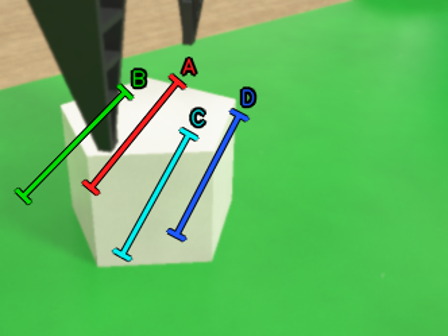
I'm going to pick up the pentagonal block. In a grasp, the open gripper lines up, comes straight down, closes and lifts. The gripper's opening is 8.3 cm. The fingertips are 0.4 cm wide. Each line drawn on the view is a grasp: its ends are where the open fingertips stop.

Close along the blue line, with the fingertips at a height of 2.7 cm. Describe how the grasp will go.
It's held firmly, and lifts cleanly.
